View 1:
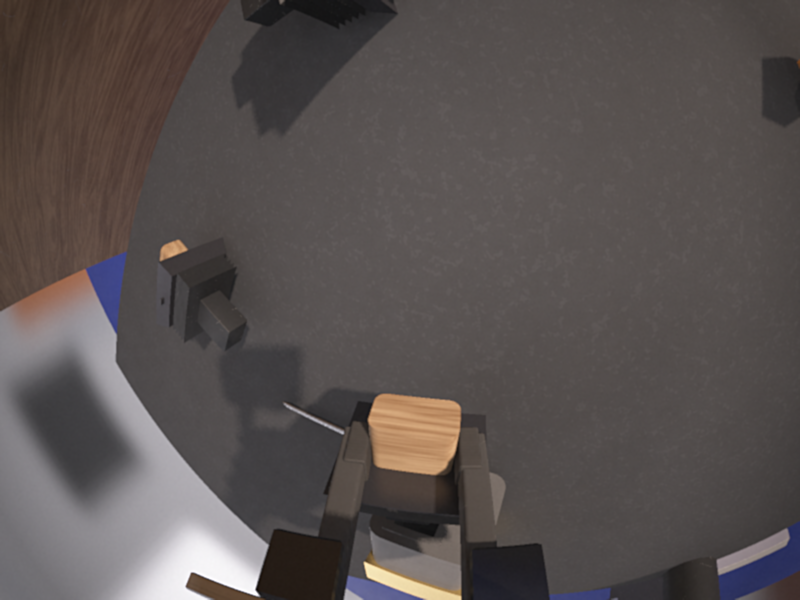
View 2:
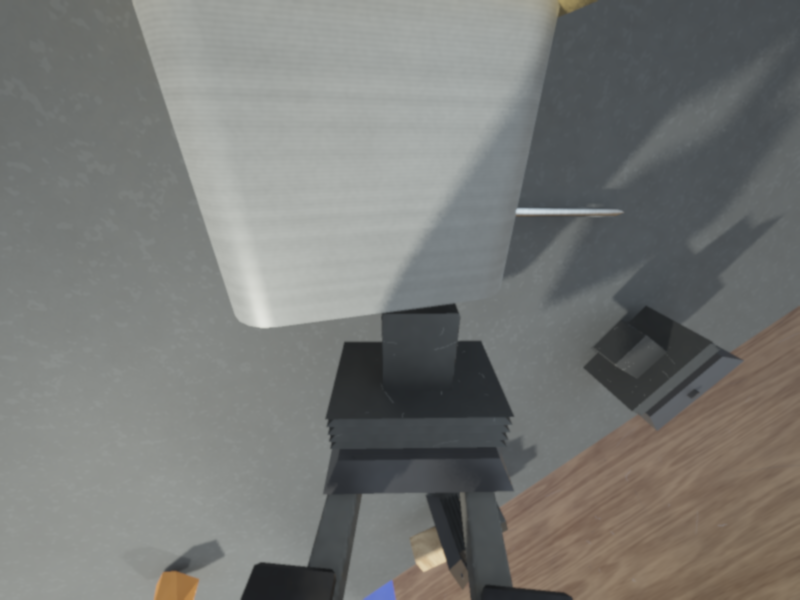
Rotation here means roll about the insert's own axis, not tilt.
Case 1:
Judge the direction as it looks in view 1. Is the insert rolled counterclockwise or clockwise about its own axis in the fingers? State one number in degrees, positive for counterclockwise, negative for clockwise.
-5
